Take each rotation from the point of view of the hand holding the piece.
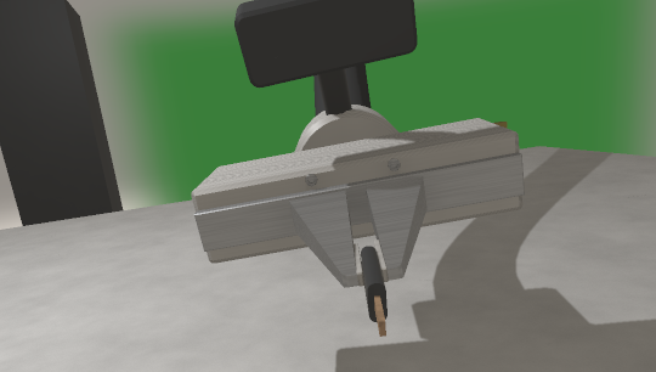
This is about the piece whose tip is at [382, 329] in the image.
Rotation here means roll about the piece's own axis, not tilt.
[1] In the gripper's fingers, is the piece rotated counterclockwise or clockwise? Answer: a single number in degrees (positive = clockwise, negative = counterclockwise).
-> -5
